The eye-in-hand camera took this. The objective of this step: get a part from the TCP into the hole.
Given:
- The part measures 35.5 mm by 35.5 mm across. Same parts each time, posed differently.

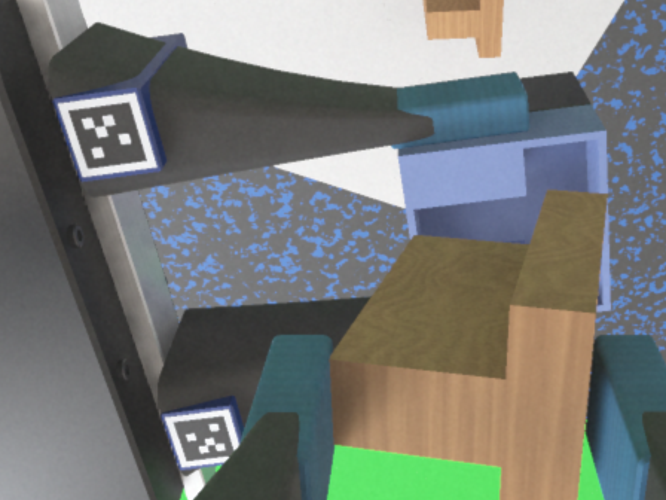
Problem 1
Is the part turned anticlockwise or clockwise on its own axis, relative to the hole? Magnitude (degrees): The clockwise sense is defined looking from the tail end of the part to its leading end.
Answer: Clockwise, 7°

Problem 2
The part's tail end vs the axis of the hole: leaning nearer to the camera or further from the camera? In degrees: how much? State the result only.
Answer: Nearer, 9°

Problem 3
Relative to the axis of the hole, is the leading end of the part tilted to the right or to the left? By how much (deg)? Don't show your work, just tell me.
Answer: Right, 11°

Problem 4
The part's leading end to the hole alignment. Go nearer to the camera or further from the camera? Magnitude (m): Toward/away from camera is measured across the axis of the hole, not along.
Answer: Further, 0.006 m
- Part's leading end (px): x=504, y=276
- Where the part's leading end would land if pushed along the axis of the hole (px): x=492, y=214

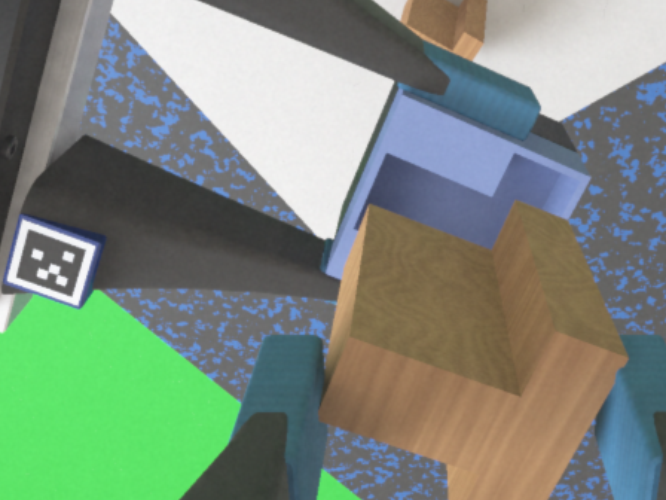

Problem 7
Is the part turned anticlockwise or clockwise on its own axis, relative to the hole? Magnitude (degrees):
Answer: Anticlockwise, 2°

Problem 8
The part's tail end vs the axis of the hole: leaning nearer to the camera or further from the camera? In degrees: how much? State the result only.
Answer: Nearer, 1°

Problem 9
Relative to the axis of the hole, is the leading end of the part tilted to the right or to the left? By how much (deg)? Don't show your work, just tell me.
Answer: 0°

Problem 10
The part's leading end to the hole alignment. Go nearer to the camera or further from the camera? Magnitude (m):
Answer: Further, 0.002 m
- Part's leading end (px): x=443, y=268
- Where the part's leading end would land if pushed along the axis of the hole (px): x=441, y=218

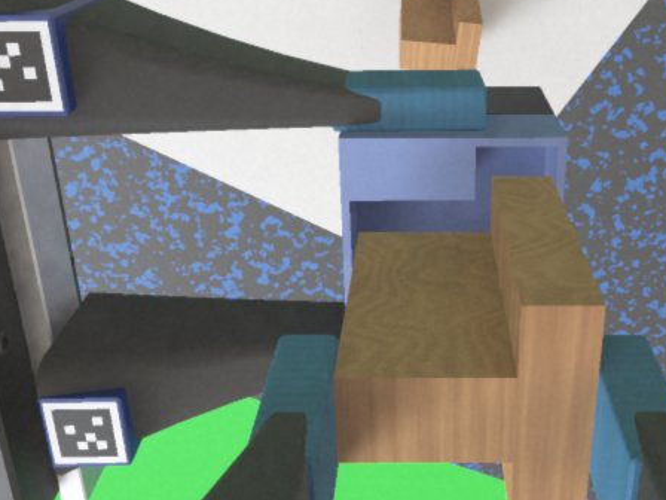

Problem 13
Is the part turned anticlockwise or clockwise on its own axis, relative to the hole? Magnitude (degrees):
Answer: 0°

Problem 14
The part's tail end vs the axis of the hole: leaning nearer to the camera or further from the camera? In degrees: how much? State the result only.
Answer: 0°

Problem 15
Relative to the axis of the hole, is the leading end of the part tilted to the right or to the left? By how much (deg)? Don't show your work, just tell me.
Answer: 0°

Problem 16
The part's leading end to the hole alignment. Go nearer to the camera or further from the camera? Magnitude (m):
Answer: 0.000 m
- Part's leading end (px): x=453, y=266
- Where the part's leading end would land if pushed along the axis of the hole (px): x=451, y=244

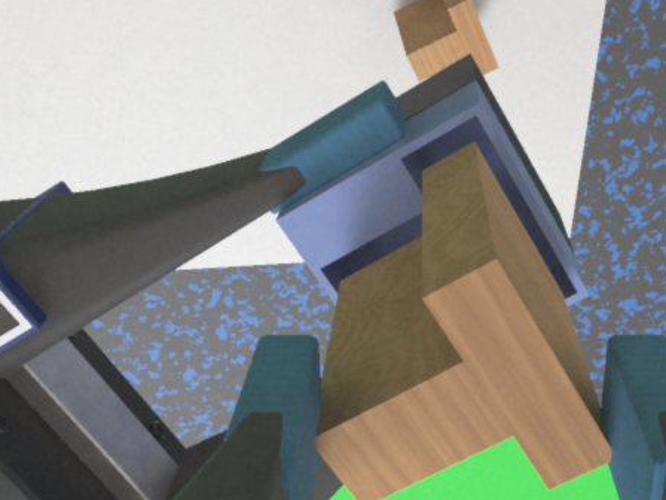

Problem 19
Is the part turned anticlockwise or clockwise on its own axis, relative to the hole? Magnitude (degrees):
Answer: 0°

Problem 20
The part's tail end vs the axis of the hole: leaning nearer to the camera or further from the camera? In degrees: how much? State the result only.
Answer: 0°

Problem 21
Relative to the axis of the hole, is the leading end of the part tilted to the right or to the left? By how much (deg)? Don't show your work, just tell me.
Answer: Left, 1°

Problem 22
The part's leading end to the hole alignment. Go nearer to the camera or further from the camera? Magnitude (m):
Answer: Nearer, 0.001 m
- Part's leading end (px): x=438, y=266
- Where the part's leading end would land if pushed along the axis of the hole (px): x=438, y=264

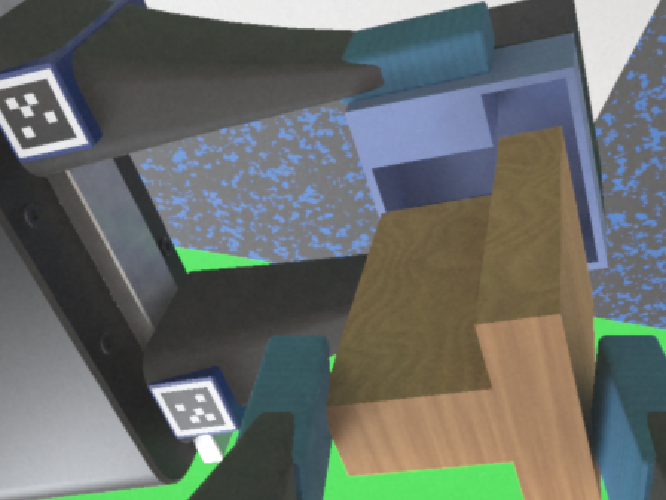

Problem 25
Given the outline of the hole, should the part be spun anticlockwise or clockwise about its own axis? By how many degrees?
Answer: 0°

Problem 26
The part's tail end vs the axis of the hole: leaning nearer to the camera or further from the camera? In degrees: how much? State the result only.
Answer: 0°

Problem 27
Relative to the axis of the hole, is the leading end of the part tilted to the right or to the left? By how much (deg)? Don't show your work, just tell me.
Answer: 0°

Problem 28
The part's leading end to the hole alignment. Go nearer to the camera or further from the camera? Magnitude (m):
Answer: 0.000 m
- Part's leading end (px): x=482, y=229
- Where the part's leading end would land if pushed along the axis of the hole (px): x=487, y=192

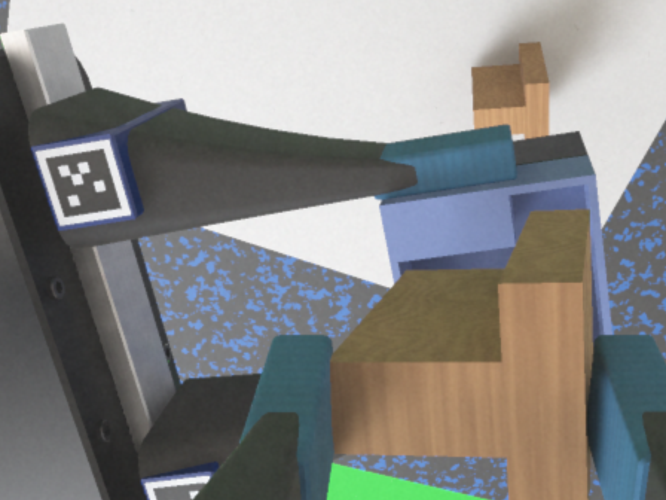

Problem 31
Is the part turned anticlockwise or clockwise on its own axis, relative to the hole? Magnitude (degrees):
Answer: Clockwise, 5°

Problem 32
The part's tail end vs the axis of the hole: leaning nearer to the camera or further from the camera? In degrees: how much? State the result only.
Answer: Nearer, 6°

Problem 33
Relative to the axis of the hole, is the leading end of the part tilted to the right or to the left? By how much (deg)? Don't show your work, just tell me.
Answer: Right, 6°

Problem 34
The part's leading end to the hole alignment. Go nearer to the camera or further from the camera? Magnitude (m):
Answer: Further, 0.003 m
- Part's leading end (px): x=498, y=303
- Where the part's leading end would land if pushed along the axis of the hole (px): x=499, y=277

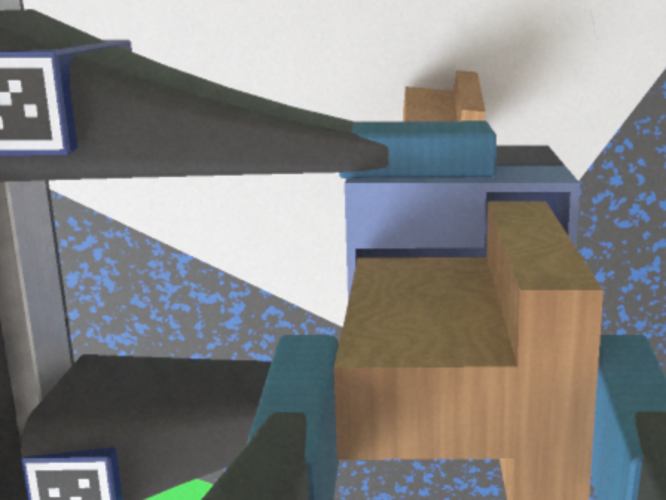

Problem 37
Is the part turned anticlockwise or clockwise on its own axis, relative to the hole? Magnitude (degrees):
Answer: 0°

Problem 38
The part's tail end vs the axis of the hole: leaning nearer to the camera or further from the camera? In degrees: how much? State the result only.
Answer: 0°

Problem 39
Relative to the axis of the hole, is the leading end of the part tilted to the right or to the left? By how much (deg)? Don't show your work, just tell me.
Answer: Left, 1°

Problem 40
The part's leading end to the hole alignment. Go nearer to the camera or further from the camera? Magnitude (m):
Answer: Further, 0.001 m
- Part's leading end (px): x=450, y=292
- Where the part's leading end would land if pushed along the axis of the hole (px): x=450, y=291

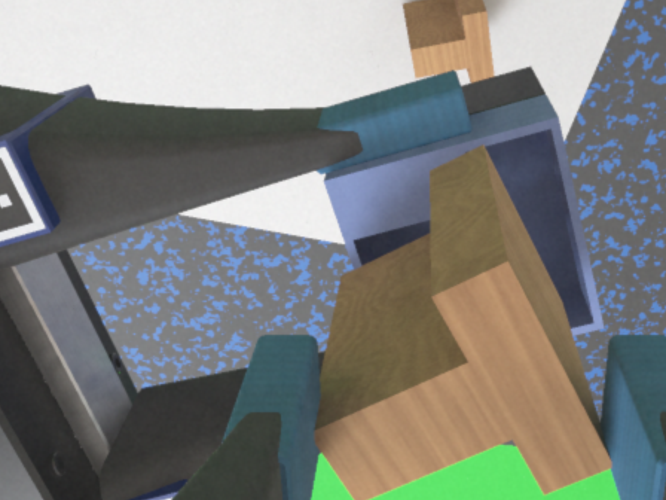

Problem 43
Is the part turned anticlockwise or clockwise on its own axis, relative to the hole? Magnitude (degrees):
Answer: Anticlockwise, 12°

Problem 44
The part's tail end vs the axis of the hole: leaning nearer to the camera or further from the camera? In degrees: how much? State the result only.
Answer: 0°

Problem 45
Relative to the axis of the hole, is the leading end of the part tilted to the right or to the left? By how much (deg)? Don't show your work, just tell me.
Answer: 0°

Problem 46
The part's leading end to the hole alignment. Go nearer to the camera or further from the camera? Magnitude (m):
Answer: Nearer, 0.001 m
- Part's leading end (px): x=439, y=266
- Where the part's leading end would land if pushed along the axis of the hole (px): x=439, y=266
